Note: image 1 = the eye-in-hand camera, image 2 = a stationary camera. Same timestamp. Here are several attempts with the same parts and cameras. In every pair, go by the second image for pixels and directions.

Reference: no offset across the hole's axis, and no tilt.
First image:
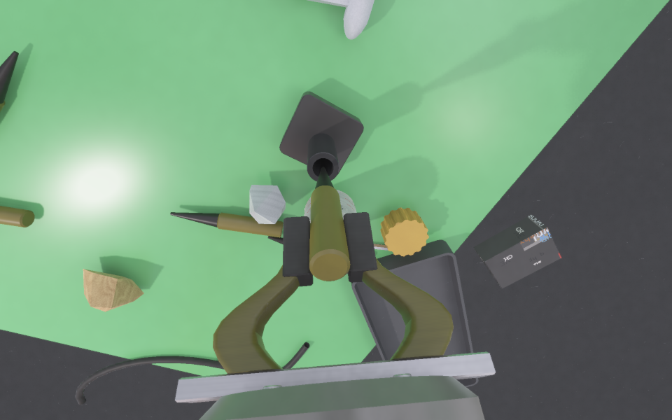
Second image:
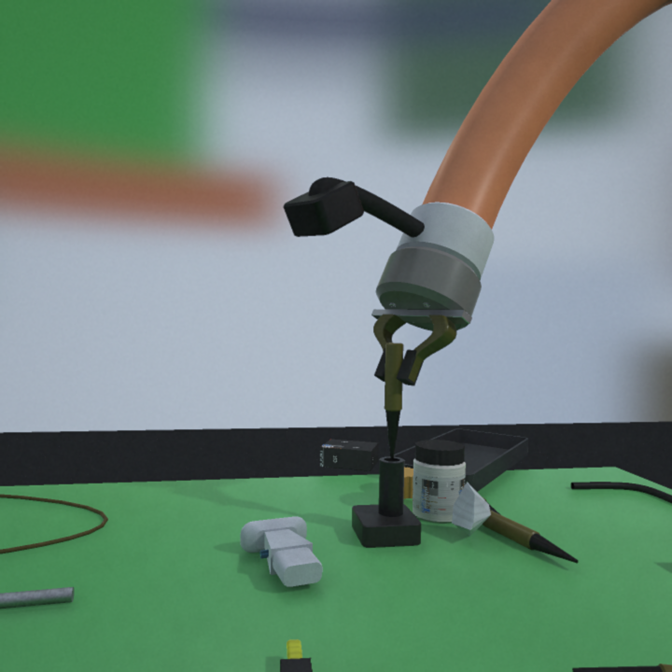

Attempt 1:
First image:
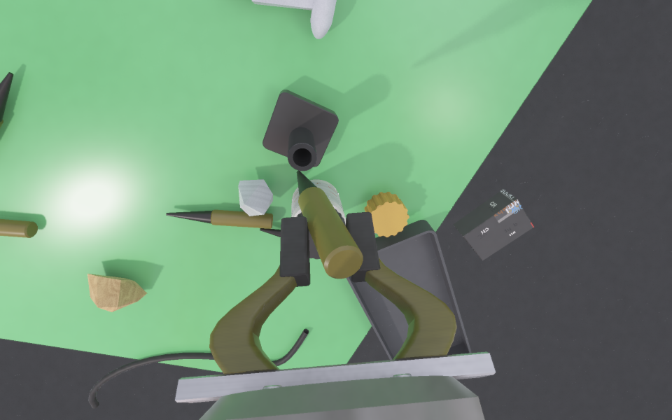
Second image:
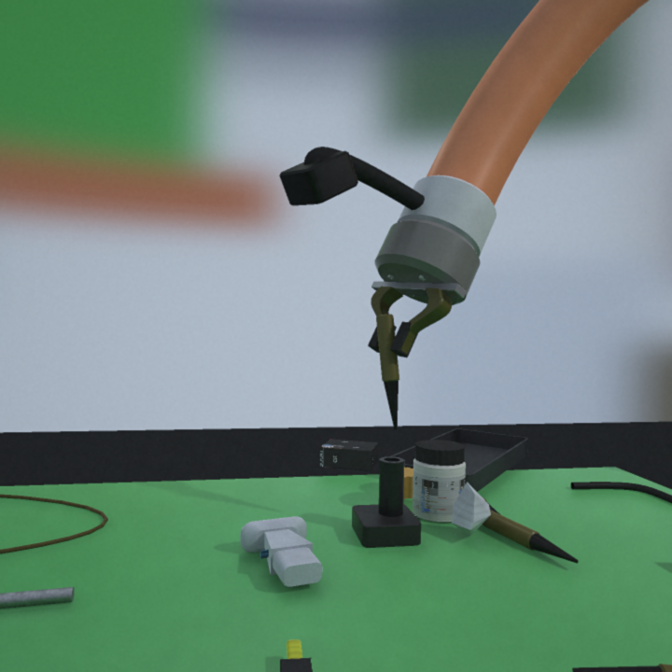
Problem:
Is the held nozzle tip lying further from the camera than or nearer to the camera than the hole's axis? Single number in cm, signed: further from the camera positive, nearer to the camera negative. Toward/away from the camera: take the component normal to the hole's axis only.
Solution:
-0.14
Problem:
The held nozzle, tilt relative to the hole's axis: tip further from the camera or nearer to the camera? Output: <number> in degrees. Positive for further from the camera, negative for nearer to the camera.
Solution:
-7
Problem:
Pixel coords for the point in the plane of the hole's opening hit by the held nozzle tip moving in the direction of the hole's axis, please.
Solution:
(395, 460)
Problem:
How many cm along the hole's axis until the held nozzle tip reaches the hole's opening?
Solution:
2.27 cm

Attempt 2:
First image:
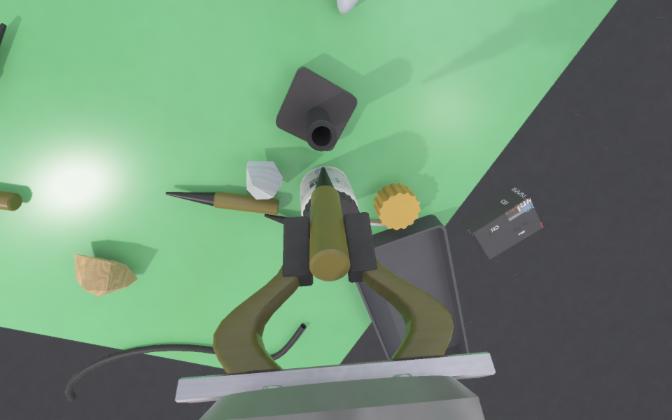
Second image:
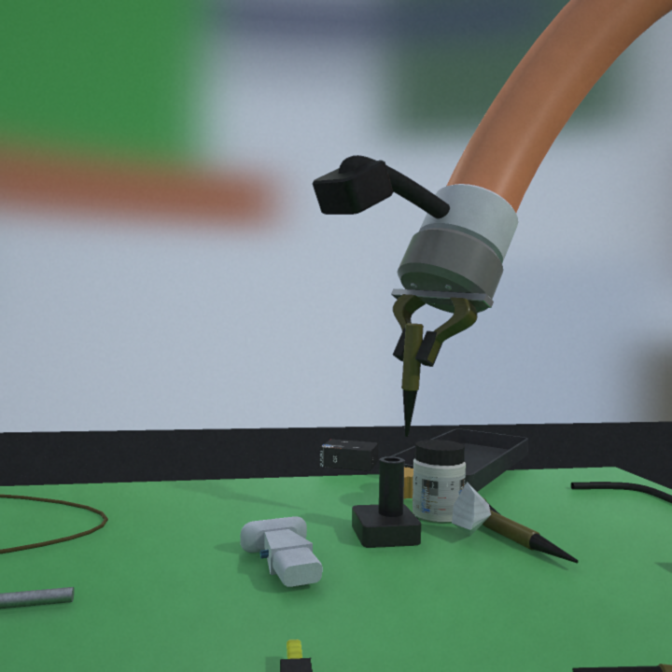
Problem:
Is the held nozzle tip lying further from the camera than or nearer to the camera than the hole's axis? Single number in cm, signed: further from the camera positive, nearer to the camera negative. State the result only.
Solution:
0.93
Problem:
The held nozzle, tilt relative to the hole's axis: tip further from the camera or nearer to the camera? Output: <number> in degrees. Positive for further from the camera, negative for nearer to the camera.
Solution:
2
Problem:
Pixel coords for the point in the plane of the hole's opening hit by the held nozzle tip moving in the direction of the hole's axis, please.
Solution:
(406, 457)
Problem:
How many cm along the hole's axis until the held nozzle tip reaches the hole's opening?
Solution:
1.57 cm

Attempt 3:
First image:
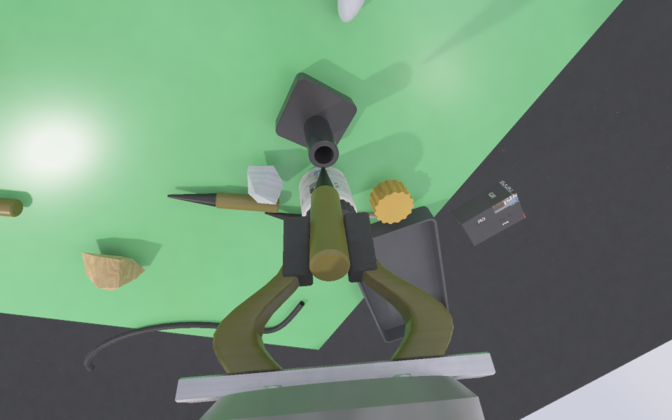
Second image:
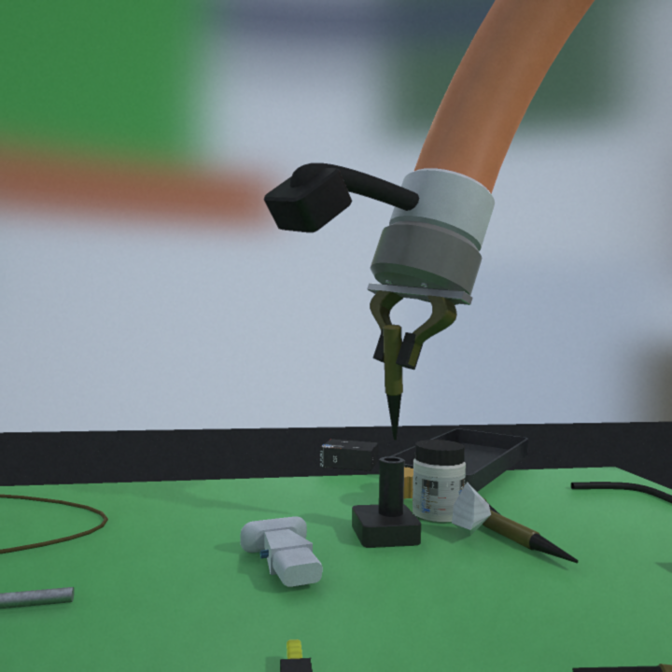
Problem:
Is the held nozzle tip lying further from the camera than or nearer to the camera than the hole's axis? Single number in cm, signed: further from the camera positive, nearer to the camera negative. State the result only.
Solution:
-0.16
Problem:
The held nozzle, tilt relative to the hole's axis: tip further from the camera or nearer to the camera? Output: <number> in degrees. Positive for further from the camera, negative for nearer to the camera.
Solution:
10
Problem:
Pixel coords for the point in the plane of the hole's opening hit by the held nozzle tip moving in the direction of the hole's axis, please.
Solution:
(394, 460)
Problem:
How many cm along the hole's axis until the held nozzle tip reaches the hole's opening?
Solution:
1.54 cm

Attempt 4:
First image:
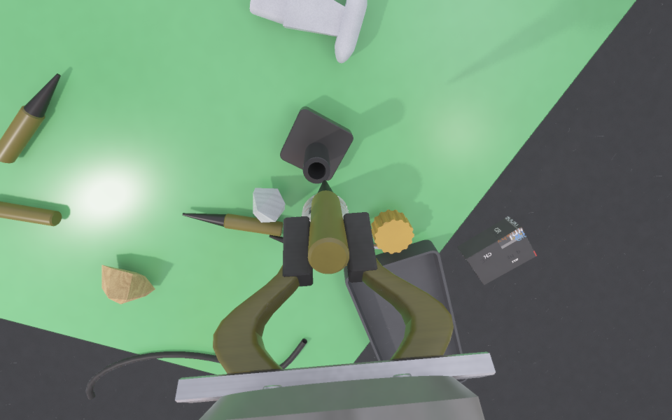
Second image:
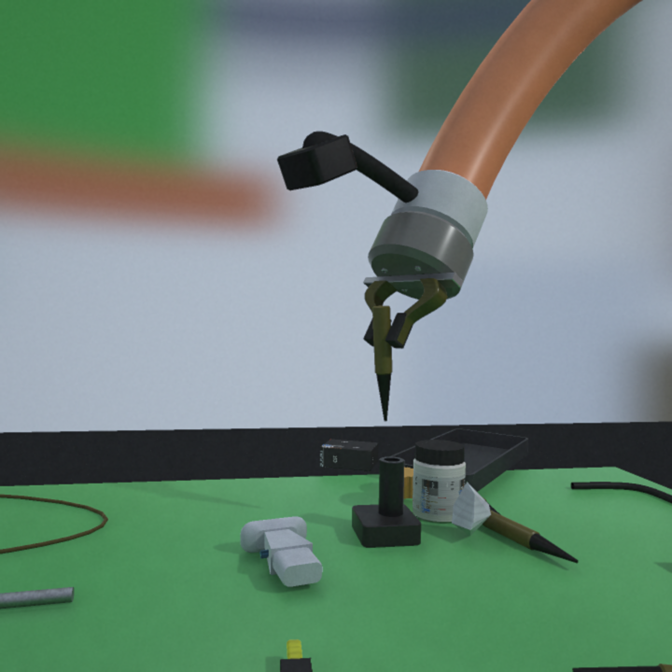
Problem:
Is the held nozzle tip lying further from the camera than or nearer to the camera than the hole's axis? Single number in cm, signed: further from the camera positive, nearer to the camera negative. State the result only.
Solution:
0.12
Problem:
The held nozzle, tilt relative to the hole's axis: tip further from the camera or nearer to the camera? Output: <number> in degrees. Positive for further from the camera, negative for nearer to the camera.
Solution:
4
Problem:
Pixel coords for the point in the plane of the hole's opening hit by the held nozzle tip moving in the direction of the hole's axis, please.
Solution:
(384, 458)
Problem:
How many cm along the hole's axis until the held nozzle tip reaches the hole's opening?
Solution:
2.84 cm
